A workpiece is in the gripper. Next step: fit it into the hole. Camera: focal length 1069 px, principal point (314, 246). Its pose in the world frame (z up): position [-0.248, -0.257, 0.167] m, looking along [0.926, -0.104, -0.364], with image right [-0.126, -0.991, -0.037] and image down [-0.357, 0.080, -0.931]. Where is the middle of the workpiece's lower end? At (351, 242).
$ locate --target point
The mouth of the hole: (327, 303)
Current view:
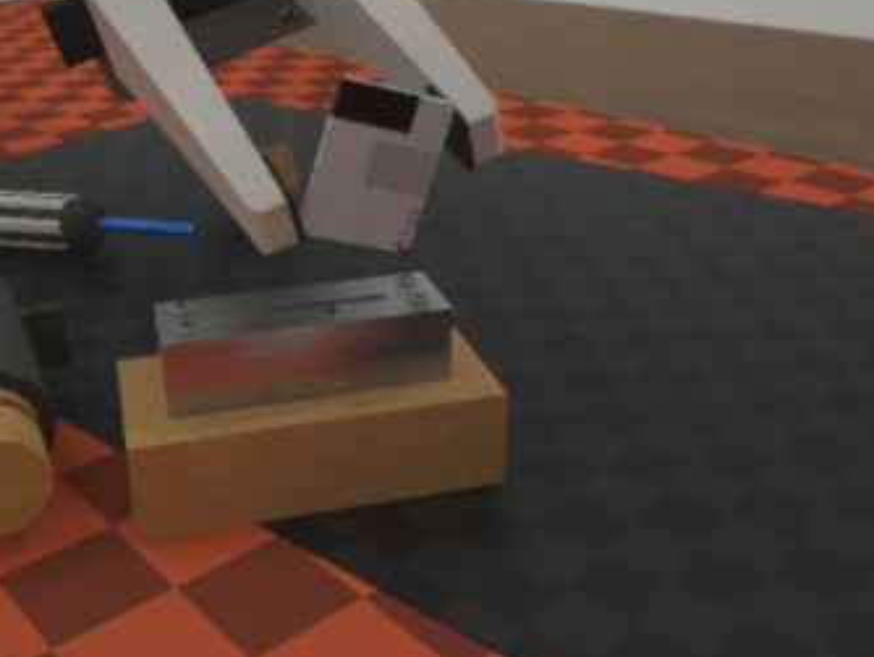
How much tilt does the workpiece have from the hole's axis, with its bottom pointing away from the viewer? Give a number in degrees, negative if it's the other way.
-3.2
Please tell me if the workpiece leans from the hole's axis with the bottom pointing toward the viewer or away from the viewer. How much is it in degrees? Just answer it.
3.2° toward
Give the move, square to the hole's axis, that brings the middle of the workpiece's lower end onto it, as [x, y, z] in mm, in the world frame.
[2.7, 5.0, 0.0]
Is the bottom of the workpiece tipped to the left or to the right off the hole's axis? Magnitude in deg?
18.3° left
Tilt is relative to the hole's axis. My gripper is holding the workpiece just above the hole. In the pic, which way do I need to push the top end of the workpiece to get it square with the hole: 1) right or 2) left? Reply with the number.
2
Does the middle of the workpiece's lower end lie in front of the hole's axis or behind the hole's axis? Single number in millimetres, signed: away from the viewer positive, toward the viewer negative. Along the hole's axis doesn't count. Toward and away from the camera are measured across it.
-2.0
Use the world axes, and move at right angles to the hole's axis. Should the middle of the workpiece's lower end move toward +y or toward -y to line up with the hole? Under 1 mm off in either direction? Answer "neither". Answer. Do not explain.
+y
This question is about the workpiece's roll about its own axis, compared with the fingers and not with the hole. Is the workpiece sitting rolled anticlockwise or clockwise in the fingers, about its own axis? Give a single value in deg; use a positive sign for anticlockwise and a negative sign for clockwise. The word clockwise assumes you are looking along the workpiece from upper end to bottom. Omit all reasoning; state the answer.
-1.5
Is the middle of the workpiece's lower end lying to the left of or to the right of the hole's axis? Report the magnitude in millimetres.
5.4 mm right
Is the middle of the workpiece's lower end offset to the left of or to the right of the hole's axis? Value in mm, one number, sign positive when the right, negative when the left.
5.4
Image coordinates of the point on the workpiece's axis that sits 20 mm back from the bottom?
(381, 148)
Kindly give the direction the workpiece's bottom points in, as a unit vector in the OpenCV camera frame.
[-0.28, 0.91, 0.30]
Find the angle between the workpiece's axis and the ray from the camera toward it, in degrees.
73.2
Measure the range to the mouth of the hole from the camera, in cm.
22.3 cm
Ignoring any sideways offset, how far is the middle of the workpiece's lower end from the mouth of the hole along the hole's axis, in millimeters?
14.3 mm
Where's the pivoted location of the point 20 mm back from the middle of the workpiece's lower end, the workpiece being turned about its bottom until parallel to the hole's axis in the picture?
(349, 146)
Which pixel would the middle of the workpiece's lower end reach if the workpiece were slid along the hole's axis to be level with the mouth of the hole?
(353, 306)
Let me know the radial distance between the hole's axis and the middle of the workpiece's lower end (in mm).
5.7
